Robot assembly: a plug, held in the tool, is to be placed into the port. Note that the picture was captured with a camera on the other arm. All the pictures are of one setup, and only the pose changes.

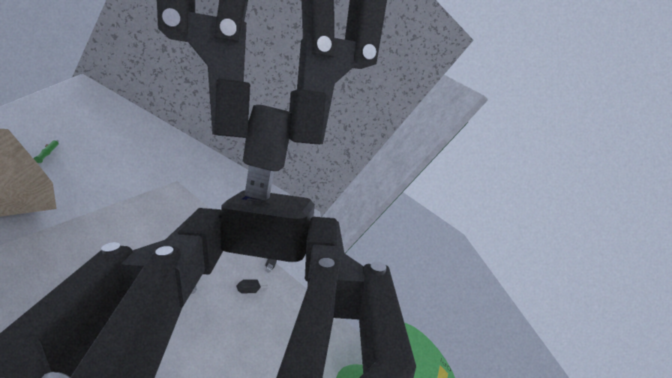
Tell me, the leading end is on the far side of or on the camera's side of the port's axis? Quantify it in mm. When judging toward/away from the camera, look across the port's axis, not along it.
1.8 mm to the camera's side

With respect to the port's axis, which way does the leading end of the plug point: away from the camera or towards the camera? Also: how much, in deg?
5° away

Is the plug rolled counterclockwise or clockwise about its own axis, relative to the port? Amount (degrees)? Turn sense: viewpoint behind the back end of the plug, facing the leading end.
0°
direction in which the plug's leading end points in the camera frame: [-0.22, 0.92, 0.31]

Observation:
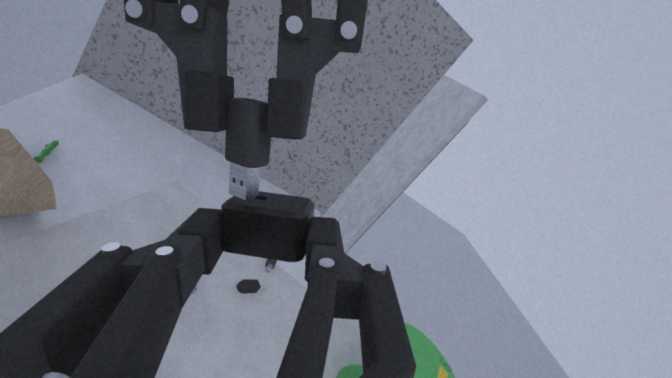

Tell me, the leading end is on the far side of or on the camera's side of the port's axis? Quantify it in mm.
8.2 mm to the camera's side

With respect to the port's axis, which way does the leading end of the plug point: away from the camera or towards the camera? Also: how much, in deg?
5° away

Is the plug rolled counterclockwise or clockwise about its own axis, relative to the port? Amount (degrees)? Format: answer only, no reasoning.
23° clockwise
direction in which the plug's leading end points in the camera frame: [-0.15, 0.93, 0.33]

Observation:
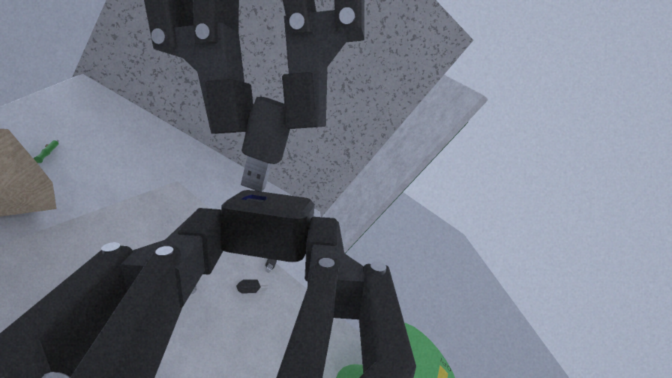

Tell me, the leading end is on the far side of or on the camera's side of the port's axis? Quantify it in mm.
1.5 mm to the far side

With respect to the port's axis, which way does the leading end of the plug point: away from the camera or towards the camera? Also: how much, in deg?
8° away

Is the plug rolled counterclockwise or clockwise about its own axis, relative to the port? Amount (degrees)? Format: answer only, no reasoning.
0°
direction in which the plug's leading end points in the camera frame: [-0.31, 0.89, 0.34]
